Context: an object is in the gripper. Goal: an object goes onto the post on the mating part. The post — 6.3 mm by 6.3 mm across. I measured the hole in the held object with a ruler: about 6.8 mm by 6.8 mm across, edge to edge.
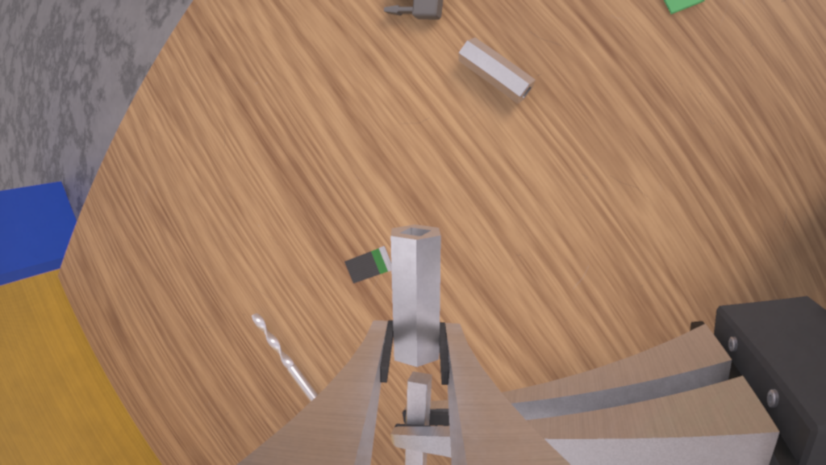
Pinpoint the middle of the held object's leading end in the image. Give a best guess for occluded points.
[416, 354]
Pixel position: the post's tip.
[419, 377]
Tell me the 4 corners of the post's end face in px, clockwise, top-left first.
[412, 371], [432, 374], [427, 384], [407, 381]
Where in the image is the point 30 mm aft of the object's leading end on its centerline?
[415, 263]
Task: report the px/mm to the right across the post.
3.3
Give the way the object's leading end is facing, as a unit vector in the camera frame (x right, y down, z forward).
[0.01, 0.96, 0.28]
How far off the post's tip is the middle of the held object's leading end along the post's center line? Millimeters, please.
6.0 mm
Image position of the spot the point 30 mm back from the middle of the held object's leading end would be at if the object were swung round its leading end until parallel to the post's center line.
[420, 262]
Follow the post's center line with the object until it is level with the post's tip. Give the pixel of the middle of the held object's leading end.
[415, 370]
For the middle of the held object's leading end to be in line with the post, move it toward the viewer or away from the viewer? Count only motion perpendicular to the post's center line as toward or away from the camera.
Toward
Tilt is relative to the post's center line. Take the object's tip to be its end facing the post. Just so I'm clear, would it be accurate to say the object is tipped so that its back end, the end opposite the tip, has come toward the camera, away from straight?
Yes
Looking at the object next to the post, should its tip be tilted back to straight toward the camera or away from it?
Its tip should be tilted back toward the camera.
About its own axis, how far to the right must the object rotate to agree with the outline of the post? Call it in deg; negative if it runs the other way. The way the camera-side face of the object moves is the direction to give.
13.0
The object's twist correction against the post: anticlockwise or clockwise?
The twist correction is anticlockwise.
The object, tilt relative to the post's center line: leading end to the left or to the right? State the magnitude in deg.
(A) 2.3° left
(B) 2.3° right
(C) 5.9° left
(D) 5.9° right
B
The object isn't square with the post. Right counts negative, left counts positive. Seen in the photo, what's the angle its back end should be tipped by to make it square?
-2.3°
